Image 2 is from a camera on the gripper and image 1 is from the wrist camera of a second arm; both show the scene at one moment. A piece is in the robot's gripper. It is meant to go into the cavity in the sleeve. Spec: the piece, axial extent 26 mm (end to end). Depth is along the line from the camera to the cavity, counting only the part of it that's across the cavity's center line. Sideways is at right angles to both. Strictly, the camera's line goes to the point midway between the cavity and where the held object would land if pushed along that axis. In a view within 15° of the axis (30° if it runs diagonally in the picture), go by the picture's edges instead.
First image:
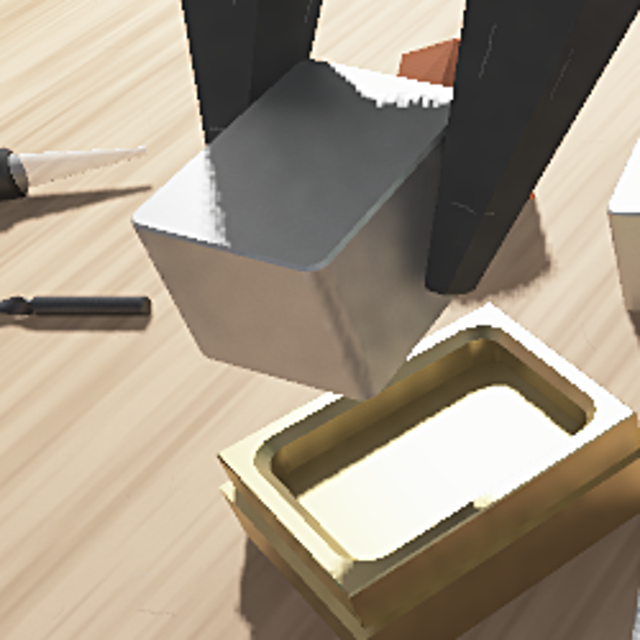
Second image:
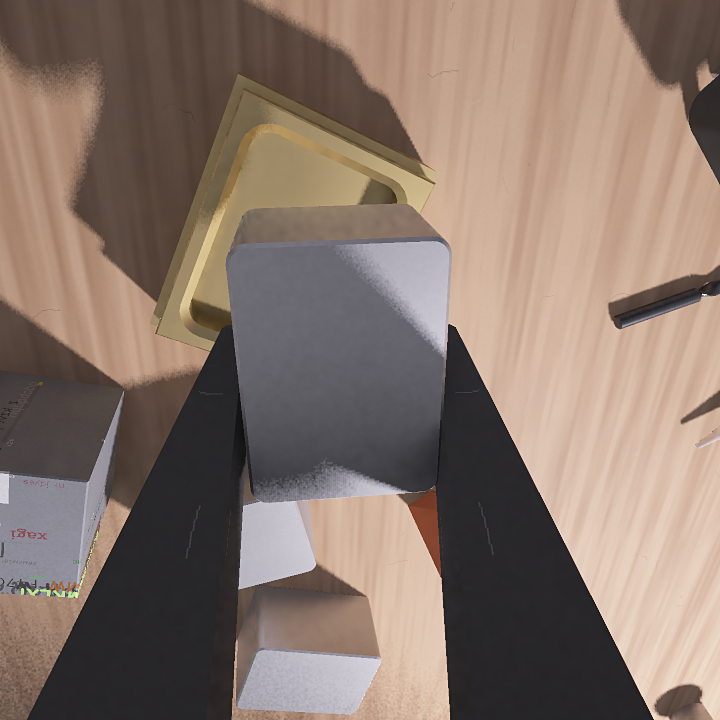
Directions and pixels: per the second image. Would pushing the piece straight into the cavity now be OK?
No. Swing the piece's back end 3° right and 3° away from the camera, pivoting on its leading end. Turn it 26° clockwise, as seen from its back end. Shift the piece 5.6 mm left and 4.6 mm toward the camera. Then guide it straight in.
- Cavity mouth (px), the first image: (427, 432)
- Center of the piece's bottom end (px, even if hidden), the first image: (360, 289)
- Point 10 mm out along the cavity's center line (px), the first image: (411, 391)
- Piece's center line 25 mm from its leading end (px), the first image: (312, 161)
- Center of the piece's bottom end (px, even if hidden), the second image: (333, 321)
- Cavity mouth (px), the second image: (292, 260)
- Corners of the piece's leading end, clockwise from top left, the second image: (242, 211), (414, 205), (408, 412), (262, 422)
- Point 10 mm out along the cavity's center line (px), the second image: (294, 275)
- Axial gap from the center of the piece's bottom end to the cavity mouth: 28.0 mm
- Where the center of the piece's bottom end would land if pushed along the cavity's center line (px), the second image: (319, 273)
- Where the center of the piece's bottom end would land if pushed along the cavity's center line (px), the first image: (407, 412)
